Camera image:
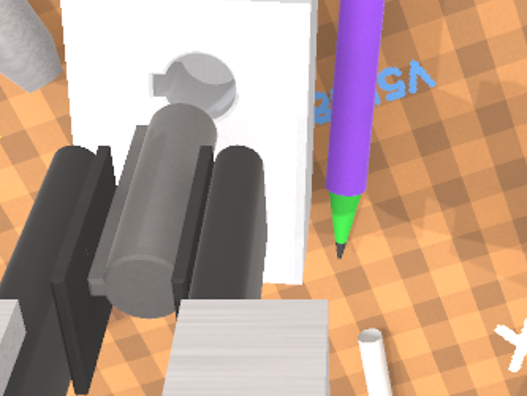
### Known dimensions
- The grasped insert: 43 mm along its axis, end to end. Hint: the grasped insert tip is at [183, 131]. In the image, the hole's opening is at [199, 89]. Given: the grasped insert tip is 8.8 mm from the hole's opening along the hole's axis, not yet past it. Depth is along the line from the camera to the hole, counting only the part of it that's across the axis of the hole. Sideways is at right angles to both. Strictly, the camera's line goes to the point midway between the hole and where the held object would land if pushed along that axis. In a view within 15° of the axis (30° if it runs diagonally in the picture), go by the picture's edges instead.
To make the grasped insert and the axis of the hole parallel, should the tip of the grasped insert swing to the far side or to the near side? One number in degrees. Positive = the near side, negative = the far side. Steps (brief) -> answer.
If it were straight, the grasped insert would be seen about 26° from end-on
It's seen about 33° from end-on
Its back end leans 33 - 26 = 7° to the far side, so its tip points to the near side
So: -7

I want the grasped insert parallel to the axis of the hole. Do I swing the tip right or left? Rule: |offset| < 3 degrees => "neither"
right

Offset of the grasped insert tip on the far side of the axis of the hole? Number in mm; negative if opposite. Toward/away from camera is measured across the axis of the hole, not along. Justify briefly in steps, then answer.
Tip at [183, 131], hole at [199, 89]
Gap along the axis ≈ 8.8 mm
Pushed straight in, it lands at [191, 111]
Its miss has a component of 23.9 px to the far side
Scale that way ≈ 5.05 px/mm
Offset = 23.9 / 5.05 = 4.7 mm
So: 4.7
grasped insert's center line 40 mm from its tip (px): [146, 278]
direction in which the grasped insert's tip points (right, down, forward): [0.00, -0.59, 0.81]
